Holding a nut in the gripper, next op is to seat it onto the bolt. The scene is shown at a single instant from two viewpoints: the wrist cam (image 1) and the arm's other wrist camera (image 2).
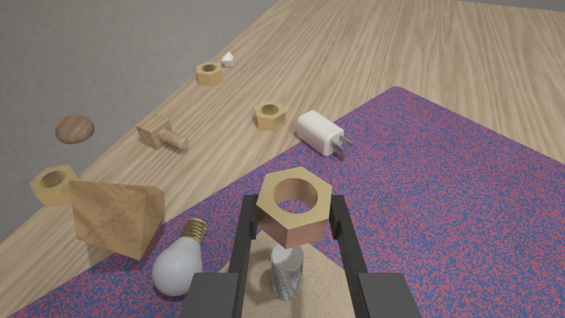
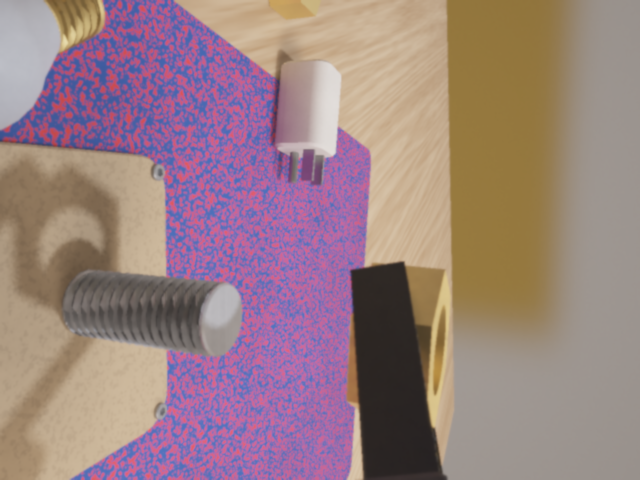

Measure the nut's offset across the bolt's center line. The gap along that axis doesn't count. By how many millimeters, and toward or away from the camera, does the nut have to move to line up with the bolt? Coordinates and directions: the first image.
1 mm toward the camera.
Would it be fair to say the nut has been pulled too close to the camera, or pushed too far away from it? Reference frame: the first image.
pushed
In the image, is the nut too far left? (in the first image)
No
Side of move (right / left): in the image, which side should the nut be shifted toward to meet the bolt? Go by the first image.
Left
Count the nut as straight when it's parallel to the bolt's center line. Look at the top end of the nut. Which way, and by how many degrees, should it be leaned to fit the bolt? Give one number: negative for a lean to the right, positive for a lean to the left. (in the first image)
+3°
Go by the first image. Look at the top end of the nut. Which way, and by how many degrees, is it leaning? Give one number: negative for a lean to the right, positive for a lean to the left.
-3°
